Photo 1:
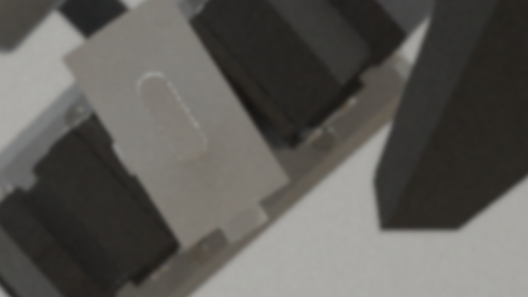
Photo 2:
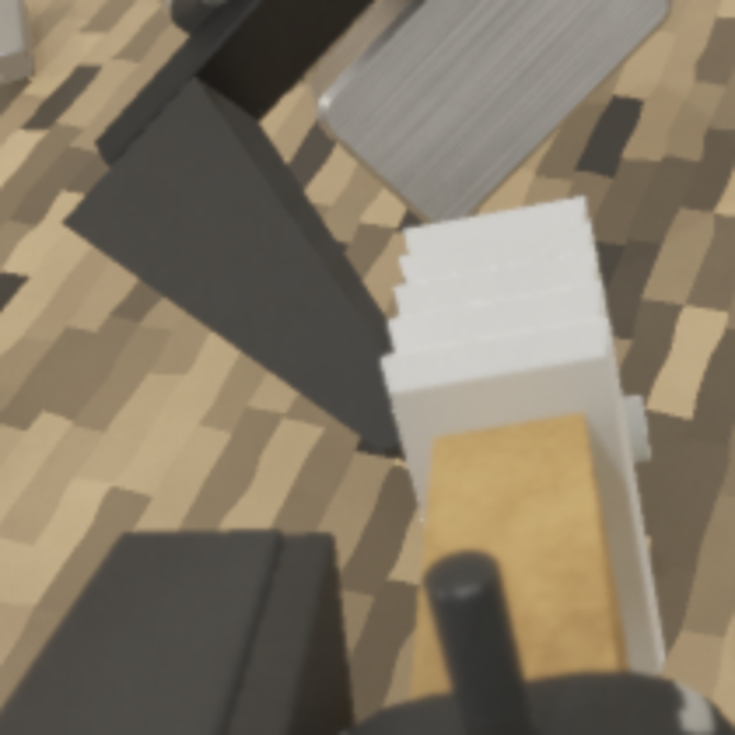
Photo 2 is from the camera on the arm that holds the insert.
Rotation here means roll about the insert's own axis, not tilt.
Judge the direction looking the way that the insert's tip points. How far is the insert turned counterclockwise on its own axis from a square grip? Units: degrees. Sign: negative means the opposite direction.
9
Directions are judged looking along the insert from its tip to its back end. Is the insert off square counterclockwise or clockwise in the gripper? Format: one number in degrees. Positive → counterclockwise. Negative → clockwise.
-9
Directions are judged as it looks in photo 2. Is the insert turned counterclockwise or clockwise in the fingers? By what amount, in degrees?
counterclockwise, 9 degrees
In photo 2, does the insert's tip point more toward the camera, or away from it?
away
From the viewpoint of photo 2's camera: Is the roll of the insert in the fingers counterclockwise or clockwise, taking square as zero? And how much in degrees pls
counterclockwise, 9 degrees
